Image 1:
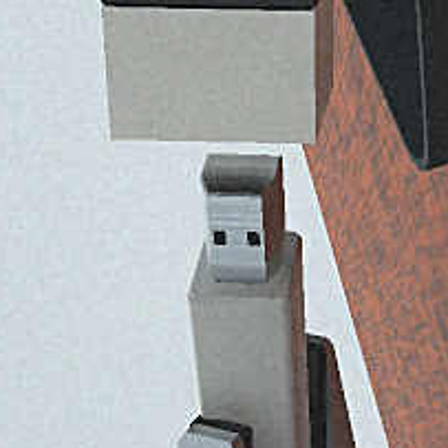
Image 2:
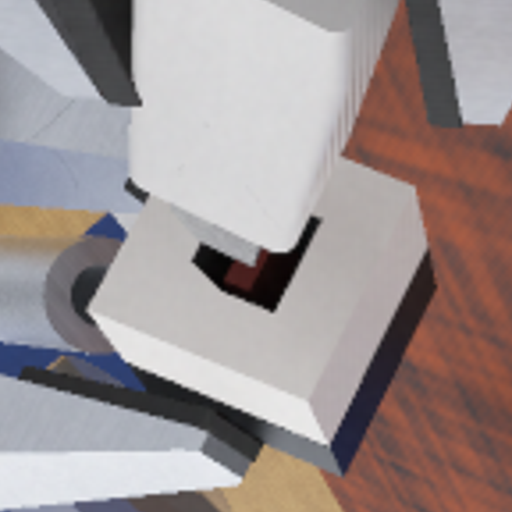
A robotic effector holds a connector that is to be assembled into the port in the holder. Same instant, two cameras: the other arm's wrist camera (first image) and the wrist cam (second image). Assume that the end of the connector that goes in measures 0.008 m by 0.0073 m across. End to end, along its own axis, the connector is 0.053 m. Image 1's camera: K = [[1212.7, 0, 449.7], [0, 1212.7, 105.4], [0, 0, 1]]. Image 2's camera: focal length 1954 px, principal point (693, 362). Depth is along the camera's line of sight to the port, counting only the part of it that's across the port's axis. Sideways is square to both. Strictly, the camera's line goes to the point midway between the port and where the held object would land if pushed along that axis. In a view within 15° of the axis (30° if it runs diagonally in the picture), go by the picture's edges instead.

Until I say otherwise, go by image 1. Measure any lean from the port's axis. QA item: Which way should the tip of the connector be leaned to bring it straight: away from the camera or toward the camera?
The tip should be leaned 14° away from the camera.
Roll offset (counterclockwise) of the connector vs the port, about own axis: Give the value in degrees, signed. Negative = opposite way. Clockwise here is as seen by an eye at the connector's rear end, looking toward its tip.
0
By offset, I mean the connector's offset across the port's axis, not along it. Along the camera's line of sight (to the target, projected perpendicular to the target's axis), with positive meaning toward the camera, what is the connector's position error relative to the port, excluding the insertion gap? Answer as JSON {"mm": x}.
{"mm": 1.2}
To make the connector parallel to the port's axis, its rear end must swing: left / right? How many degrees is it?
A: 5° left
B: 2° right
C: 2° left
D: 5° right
C
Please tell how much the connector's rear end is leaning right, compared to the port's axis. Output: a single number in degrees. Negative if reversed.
+2
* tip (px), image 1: (239, 173)
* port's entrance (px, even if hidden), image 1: (230, 110)
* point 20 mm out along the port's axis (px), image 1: (236, 285)
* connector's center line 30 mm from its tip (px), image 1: (254, 380)
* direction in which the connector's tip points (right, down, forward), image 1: [0.03, -0.84, -0.54]
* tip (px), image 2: (231, 200)
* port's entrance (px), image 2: (253, 247)
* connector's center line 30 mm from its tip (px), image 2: (258, 69)
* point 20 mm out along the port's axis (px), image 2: (205, 142)
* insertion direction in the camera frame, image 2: [-0.05, 0.31, 0.95]
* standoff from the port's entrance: 6.5 mm
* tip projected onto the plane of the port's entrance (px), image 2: (246, 232)
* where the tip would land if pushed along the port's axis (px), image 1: (237, 113)
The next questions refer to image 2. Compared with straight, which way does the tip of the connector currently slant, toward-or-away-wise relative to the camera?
Away from the camera
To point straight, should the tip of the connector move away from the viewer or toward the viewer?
toward
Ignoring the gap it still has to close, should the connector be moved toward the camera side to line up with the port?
Yes
